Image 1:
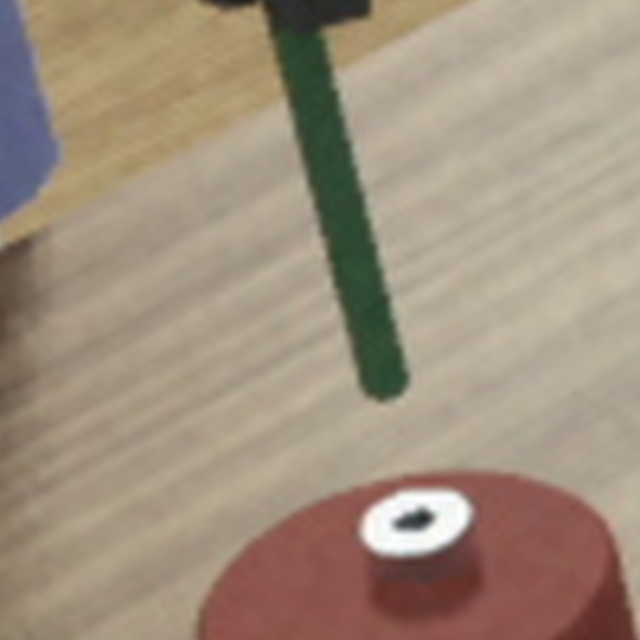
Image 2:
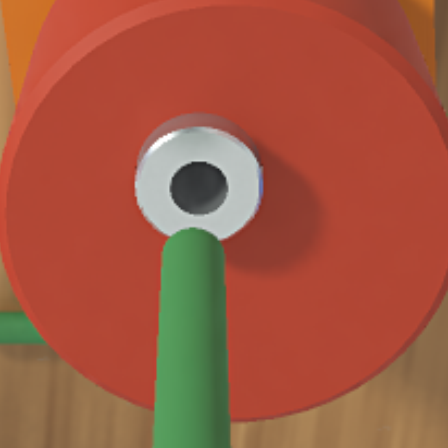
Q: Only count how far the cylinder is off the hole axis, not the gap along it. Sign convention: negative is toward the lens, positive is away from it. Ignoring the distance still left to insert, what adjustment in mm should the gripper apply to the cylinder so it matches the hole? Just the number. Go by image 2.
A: 1.0
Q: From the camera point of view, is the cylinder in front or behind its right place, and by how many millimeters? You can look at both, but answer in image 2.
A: In front, 1.0 mm
